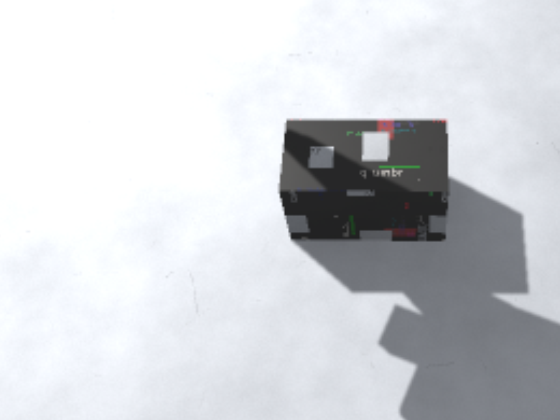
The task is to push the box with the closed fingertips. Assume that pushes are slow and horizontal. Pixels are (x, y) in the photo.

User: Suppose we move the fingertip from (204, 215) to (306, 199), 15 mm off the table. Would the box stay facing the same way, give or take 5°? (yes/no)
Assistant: yes
